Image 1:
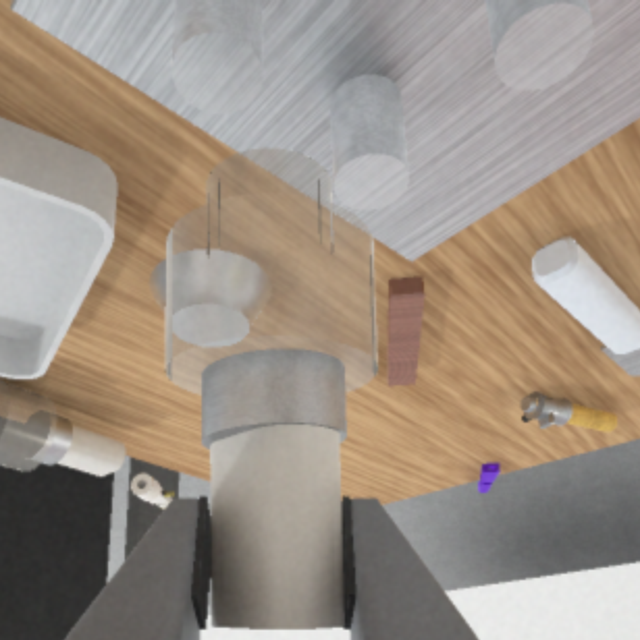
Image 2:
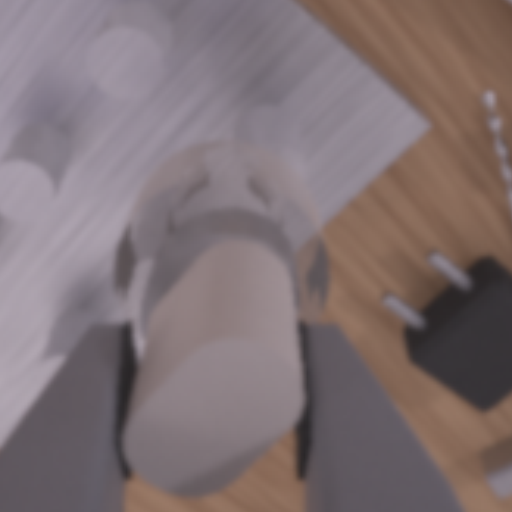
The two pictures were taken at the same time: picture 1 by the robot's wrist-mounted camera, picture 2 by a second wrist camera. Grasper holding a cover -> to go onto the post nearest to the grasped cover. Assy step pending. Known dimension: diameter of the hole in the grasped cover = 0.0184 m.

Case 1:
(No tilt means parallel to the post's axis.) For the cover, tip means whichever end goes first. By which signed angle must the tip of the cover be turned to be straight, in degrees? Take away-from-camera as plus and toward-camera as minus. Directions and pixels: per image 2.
-10°

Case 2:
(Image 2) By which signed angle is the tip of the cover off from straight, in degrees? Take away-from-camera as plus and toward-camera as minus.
+10°

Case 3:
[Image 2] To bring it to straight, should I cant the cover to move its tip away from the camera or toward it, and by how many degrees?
Tip toward the camera, 10°

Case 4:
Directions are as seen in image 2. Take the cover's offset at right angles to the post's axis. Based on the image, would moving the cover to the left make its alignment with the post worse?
Yes

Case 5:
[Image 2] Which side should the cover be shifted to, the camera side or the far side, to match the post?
The far side, 3.3 mm.

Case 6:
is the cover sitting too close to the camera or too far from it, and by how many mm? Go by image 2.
too close to the camera, 3.3 mm

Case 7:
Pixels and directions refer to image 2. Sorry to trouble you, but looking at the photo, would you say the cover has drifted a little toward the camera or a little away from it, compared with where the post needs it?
toward
